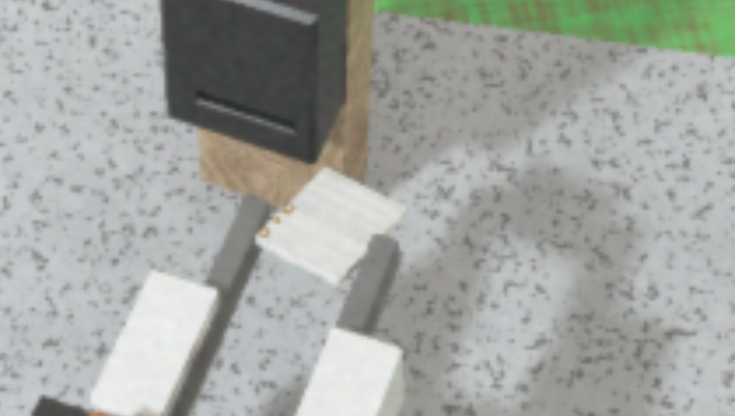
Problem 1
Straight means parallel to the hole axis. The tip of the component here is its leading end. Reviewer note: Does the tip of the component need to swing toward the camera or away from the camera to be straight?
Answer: The tip needs to swing 13° toward the camera.

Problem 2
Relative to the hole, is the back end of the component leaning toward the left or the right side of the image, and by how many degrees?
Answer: Toward the left side, 16 degrees

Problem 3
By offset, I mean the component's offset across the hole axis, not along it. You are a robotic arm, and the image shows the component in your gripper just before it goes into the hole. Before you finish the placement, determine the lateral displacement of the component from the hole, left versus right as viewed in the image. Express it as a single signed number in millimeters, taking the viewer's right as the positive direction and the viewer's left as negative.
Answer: +35 mm

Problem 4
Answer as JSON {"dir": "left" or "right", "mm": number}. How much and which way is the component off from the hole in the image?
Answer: {"dir": "right", "mm": 35}

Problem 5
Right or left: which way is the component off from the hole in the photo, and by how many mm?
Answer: Right, 35 mm
